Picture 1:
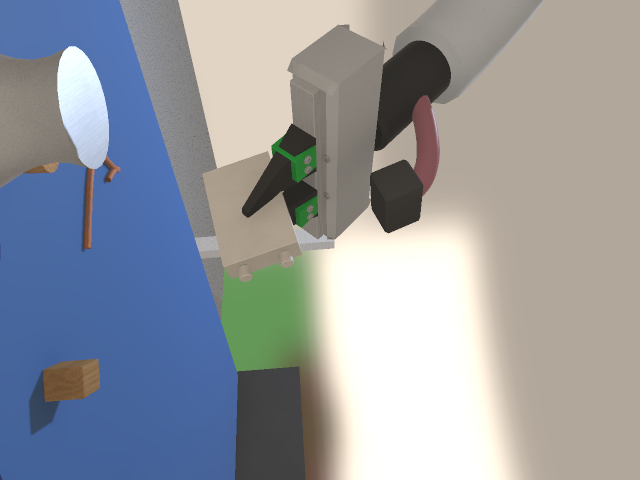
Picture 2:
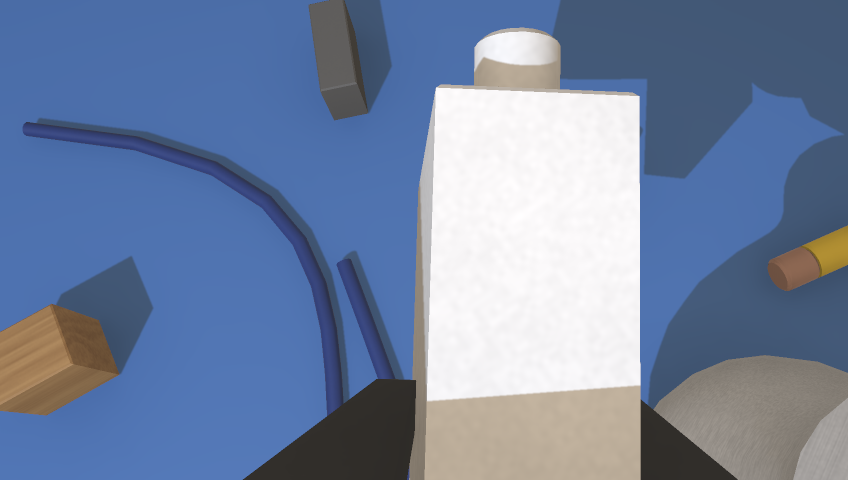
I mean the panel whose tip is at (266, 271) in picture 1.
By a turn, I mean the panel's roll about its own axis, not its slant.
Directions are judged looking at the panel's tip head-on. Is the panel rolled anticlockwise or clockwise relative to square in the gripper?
Anticlockwise
